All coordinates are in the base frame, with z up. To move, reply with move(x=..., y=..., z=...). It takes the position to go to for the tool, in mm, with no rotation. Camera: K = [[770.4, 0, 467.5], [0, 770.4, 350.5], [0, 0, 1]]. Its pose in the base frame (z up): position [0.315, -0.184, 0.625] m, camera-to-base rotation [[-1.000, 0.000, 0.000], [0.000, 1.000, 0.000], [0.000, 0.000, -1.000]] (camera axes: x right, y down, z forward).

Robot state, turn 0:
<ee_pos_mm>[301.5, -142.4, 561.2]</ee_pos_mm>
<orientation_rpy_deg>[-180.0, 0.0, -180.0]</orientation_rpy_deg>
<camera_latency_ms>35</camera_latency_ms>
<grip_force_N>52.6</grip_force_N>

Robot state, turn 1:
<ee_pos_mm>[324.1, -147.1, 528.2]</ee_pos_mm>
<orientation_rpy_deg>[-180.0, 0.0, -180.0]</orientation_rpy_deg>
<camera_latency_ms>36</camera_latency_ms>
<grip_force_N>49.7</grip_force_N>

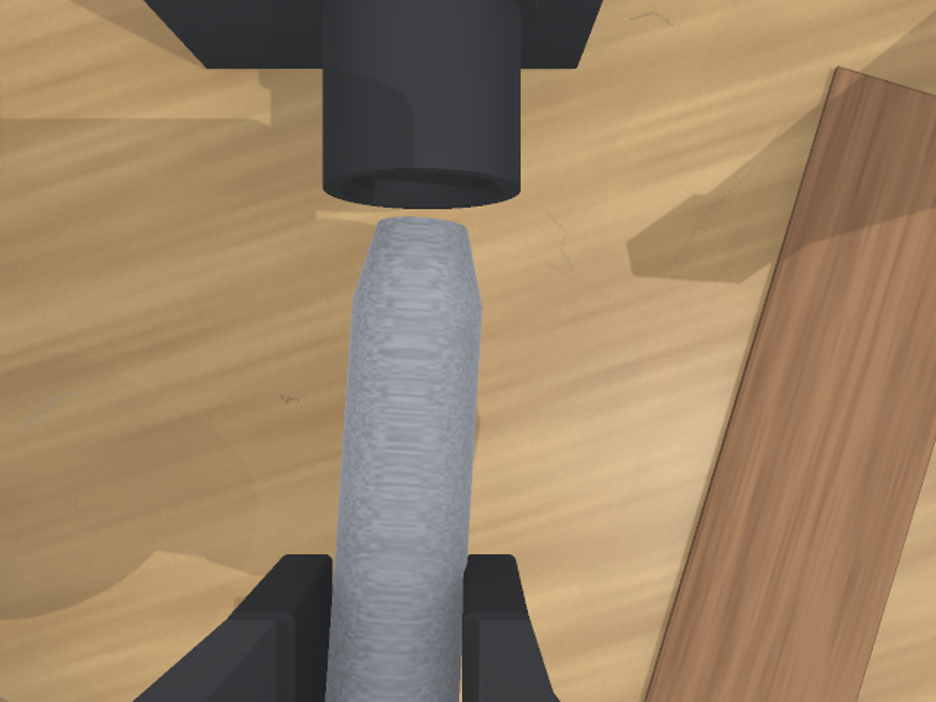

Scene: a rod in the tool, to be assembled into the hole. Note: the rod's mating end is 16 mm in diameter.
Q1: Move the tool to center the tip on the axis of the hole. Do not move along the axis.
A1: move(x=323.8, y=-147.1, z=532.7)

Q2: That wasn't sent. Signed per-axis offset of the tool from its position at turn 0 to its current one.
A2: [22.6, -4.7, -33.0]

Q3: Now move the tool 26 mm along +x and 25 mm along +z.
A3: move(x=350.1, y=-147.1, z=553.2)
